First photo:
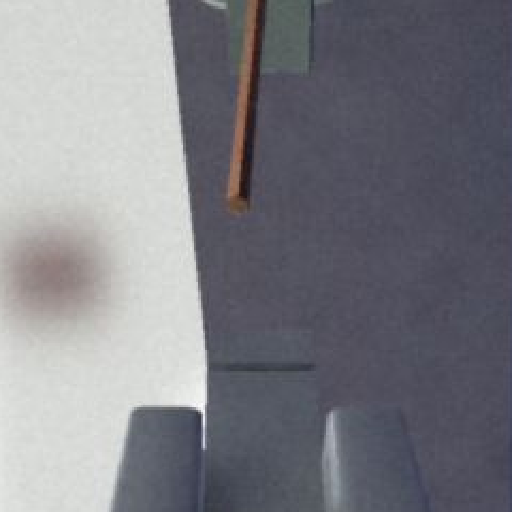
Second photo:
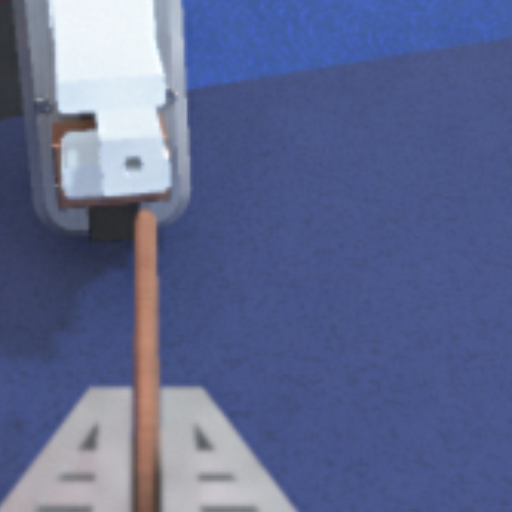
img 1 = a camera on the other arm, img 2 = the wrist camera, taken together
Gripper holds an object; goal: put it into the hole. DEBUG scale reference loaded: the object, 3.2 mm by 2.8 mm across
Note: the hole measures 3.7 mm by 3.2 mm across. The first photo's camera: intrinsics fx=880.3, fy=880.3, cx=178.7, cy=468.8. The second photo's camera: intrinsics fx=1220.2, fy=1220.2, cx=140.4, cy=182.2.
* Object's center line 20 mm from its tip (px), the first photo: [247, 107]
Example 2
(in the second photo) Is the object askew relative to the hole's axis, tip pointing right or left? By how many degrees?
Right, 5°
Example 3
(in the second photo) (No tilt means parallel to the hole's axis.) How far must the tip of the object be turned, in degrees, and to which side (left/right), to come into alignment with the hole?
5 degrees, left
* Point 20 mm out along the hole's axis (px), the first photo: [254, 245]
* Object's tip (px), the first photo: [237, 205]
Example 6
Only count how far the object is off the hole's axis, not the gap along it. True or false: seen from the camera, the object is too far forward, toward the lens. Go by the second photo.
True
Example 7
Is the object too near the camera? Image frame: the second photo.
Yes
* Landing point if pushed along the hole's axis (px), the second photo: [134, 155]
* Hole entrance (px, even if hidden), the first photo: [257, 366]
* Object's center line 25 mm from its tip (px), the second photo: [146, 300]
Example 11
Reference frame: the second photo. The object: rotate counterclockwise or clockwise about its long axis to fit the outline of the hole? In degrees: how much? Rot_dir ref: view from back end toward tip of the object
0°
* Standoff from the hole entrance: 28.5 mm
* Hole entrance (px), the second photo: [132, 166]
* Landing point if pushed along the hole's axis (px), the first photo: [239, 369]
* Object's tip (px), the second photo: [145, 217]
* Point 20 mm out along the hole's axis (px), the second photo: [140, 208]
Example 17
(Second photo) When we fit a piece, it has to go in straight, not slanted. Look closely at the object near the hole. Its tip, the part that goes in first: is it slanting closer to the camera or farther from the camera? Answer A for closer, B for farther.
A
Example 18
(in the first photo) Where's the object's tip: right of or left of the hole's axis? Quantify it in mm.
Left, 2.0 mm
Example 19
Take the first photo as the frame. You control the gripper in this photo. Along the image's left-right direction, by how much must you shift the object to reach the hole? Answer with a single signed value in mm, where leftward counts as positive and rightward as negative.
-2.0 mm
